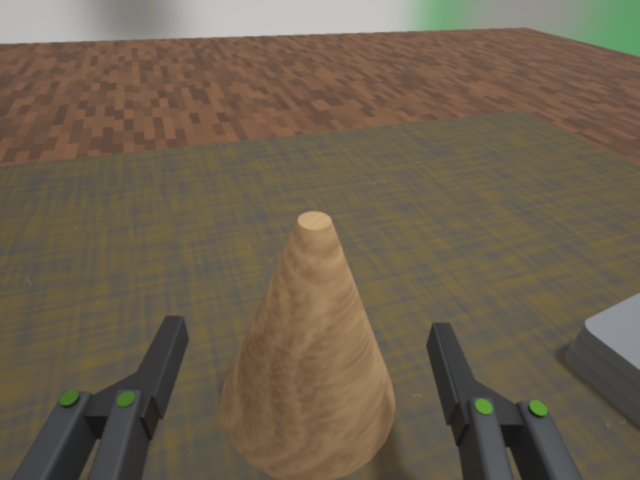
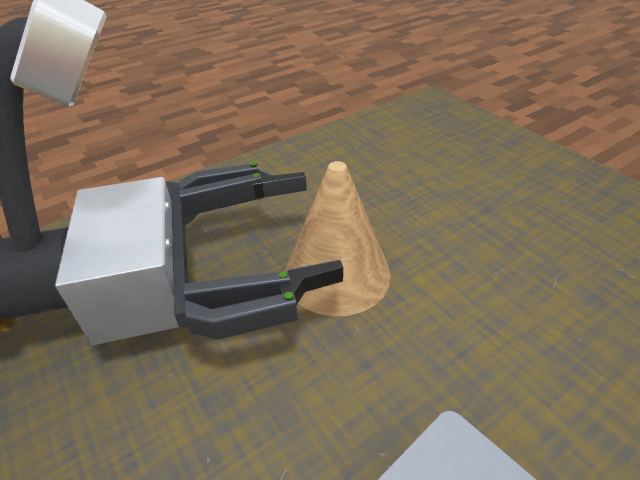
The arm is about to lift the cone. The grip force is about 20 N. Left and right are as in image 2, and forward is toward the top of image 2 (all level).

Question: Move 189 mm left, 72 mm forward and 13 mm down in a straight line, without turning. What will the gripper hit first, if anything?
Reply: Nothing
